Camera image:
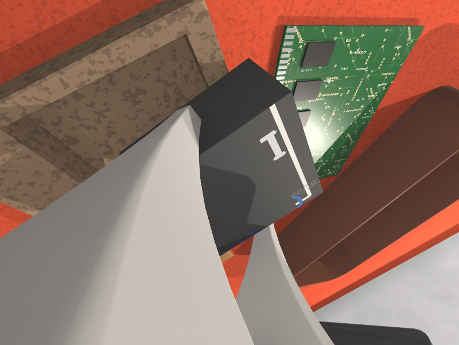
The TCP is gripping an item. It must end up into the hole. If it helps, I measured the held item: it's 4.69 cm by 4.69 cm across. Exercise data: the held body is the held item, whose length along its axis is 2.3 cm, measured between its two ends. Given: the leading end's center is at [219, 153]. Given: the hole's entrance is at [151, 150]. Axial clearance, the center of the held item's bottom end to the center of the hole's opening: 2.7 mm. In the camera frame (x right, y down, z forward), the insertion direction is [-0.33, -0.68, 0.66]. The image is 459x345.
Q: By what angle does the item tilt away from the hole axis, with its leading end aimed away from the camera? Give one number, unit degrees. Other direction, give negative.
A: +2
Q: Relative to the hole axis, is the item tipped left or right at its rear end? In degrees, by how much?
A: right, 1 degree
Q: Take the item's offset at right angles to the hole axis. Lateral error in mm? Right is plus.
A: 22 mm
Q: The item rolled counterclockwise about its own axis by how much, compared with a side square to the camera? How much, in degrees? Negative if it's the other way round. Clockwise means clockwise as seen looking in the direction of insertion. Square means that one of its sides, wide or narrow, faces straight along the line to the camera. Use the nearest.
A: +9
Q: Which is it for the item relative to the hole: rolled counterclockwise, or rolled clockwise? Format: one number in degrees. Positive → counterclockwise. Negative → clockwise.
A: +9
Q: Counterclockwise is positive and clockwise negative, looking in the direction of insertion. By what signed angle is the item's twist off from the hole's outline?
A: +9°
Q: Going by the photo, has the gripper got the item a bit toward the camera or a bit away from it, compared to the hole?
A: A bit away from the camera, 8 mm.
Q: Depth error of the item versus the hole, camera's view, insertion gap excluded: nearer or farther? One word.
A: farther
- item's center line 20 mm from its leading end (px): [240, 192]
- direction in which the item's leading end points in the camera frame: [-0.34, -0.65, 0.67]
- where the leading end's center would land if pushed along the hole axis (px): [217, 148]
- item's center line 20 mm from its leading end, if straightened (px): [239, 193]
